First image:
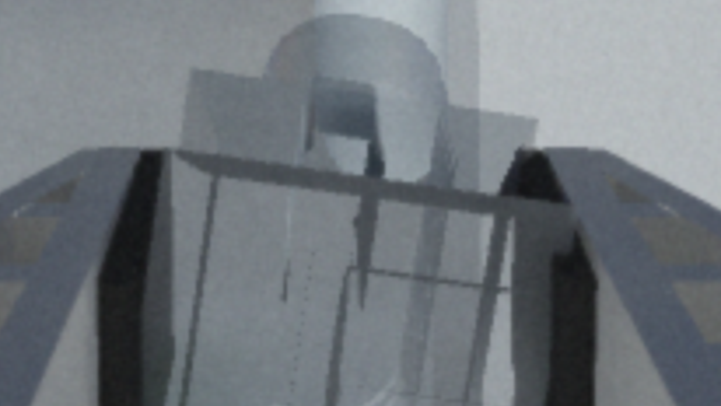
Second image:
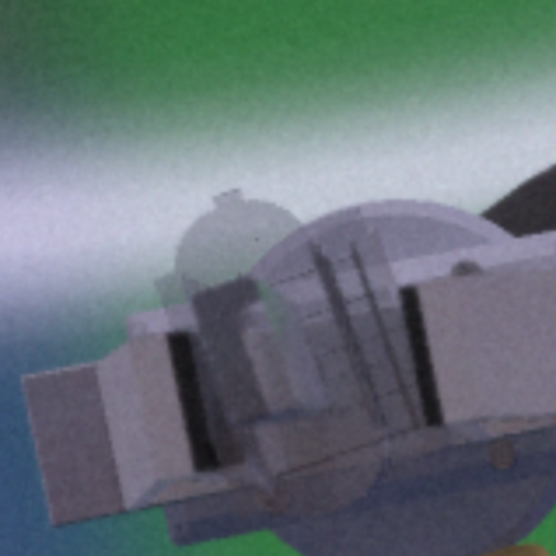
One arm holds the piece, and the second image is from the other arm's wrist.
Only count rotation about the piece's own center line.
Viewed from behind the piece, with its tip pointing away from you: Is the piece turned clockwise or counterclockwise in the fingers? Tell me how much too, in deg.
8° clockwise
